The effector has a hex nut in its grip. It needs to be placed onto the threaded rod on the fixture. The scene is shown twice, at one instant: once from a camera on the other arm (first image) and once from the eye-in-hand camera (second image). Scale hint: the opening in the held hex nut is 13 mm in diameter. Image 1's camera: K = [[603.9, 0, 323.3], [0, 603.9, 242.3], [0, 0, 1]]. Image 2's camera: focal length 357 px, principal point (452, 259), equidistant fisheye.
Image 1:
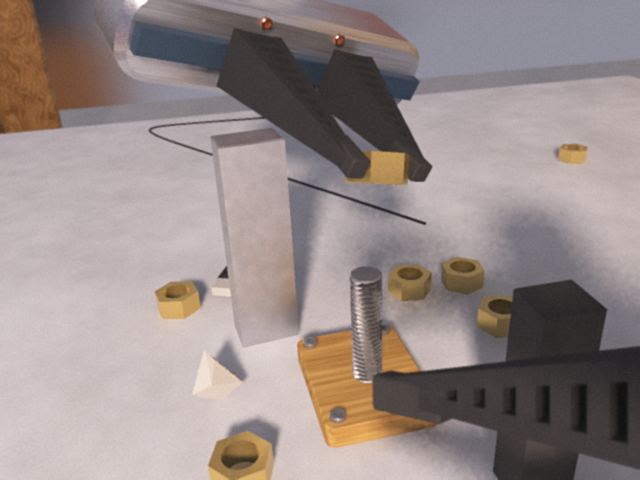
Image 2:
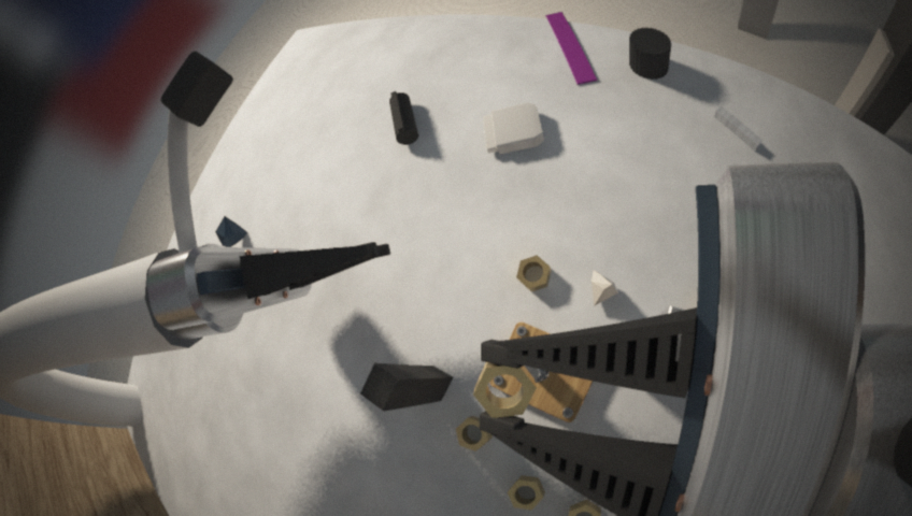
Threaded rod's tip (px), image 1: (365, 273)
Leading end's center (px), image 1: (376, 183)
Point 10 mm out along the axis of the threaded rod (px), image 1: (365, 249)
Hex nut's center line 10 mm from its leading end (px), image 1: (378, 153)
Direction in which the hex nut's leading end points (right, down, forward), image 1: [-0.05, 0.99, 0.10]
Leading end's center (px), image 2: (504, 382)
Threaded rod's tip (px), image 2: (527, 372)
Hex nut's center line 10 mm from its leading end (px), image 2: (504, 391)
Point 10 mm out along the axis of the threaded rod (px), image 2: (523, 373)
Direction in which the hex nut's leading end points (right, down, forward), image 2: [0.14, 0.00, 0.99]
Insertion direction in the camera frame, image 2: [0.36, 0.28, 0.89]
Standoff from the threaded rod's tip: 34.5 mm
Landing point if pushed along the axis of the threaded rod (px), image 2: (521, 378)
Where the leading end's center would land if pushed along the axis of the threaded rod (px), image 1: (377, 273)

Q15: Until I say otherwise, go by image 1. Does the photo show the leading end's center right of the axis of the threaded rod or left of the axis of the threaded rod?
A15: Right

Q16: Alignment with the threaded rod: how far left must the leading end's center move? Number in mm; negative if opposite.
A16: 4.0

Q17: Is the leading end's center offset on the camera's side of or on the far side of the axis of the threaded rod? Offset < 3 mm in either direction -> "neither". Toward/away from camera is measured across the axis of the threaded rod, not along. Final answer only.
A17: neither

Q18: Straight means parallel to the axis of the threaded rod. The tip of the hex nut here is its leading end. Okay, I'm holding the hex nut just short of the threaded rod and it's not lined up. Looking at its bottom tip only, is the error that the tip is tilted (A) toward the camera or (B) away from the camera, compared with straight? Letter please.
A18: A

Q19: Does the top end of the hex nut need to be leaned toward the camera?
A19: Yes
